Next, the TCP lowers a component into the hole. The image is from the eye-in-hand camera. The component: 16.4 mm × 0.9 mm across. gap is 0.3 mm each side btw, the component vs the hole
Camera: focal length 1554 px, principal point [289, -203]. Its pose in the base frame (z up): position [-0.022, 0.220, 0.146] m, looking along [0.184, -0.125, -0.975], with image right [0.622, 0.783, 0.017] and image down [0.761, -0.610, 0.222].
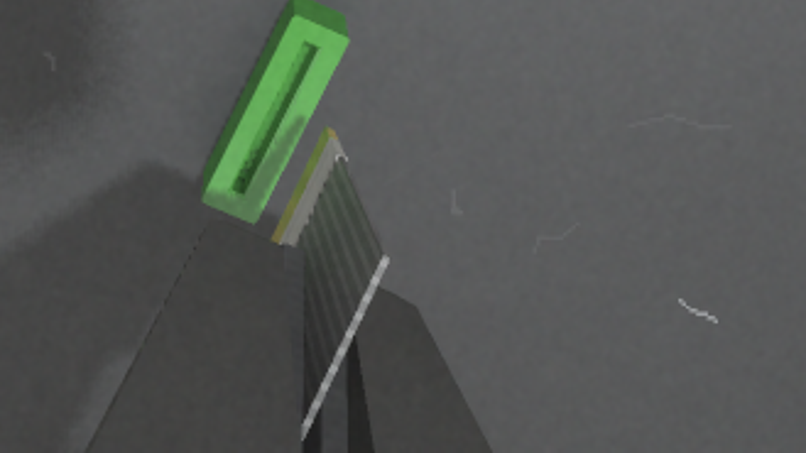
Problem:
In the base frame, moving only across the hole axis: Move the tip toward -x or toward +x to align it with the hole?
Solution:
-x
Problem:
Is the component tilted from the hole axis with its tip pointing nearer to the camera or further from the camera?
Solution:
further
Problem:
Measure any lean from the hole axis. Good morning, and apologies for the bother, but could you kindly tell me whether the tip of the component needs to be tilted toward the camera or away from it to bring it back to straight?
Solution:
Toward
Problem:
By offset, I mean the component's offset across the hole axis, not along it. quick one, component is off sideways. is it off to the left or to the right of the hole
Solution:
to the right
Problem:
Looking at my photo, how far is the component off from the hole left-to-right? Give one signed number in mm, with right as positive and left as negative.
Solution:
+1 mm
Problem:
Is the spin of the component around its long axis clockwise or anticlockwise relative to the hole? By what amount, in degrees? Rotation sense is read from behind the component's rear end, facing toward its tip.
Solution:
0.9° clockwise
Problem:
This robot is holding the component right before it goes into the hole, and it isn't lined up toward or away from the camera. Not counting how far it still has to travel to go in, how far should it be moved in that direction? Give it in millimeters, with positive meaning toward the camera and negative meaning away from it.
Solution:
+3 mm
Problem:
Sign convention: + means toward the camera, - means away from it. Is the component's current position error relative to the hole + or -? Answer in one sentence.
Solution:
The error is -.
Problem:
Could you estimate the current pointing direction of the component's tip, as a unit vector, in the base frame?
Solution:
[0.11, -0.17, -0.98]
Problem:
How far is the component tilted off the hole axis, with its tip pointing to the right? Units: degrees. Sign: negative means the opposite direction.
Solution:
-4.0
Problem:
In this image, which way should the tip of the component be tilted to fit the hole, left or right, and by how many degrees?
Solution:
Right, 4.0 degrees
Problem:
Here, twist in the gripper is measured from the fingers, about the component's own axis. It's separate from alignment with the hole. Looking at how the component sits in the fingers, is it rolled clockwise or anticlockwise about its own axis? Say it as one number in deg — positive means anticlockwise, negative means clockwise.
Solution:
-0.4
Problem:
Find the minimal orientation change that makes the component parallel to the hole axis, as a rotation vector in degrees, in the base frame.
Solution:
[10, 7, 0]
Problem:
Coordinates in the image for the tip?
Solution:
[289, 210]
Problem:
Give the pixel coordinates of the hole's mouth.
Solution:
[274, 121]
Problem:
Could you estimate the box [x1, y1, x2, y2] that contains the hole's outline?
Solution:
[230, 43, 318, 196]
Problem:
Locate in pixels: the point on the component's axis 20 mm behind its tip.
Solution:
[311, 286]
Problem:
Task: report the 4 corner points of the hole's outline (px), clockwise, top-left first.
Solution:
[305, 43], [318, 49], [244, 196], [230, 191]
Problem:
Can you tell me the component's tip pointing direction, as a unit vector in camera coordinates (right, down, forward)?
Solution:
[-0.08, -0.03, 1.00]
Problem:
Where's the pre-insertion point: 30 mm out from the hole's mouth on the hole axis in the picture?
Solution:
[277, 285]
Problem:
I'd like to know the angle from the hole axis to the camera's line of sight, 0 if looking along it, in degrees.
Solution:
24.6
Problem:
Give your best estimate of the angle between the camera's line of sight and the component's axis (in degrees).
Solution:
17.0
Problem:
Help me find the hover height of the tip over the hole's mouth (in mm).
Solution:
12
